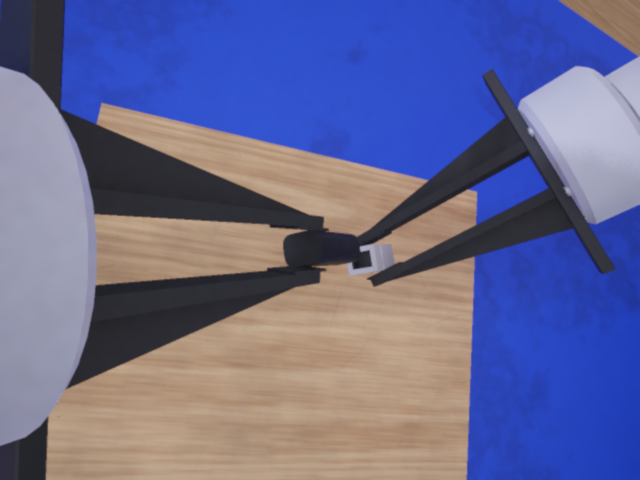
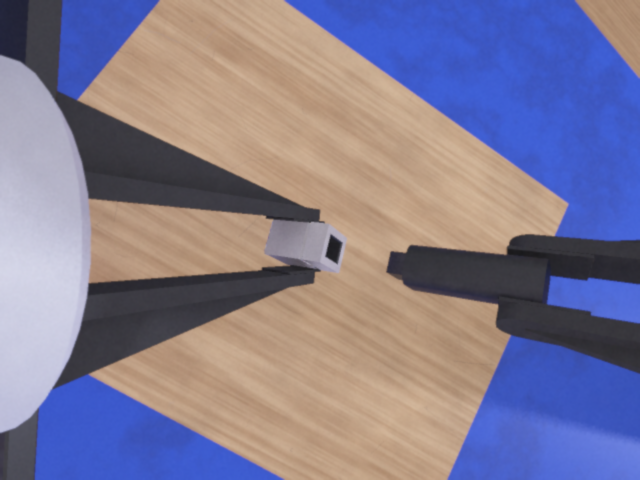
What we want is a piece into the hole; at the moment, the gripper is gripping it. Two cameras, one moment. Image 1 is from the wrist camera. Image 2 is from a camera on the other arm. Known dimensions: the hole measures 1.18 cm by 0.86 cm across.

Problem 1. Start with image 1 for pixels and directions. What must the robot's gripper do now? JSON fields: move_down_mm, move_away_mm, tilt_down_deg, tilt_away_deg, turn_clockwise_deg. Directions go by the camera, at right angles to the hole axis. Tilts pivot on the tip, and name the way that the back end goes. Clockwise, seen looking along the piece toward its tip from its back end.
{"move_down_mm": 5.8, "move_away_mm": 8.0, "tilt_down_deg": 1, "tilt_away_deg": 5, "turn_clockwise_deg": 1}

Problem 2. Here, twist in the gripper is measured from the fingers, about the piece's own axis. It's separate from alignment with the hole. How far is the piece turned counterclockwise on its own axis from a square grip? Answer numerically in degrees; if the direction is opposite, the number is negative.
15

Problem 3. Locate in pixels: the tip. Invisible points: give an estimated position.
[349, 250]

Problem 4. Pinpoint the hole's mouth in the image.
[361, 260]

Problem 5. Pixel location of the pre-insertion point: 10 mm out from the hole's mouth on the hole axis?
[353, 260]

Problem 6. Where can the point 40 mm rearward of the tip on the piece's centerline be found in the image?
[312, 249]

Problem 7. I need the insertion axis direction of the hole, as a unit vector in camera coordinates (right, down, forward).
[0.53, 0.00, 0.85]

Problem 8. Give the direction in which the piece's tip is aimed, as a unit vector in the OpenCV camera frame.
[0.45, 0.03, 0.89]

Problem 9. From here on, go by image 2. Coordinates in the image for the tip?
[393, 265]

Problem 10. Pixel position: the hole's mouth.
[334, 249]

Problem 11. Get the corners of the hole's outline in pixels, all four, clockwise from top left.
[330, 235], [342, 243], [337, 263], [325, 255]

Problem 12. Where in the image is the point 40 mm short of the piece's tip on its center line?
[513, 281]

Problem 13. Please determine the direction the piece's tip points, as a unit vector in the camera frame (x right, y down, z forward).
[-0.83, -0.10, 0.54]

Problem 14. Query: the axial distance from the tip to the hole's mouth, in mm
29.1 mm

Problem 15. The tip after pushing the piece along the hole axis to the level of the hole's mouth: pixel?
[322, 255]

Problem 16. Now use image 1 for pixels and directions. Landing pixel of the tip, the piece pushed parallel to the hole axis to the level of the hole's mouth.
[373, 249]
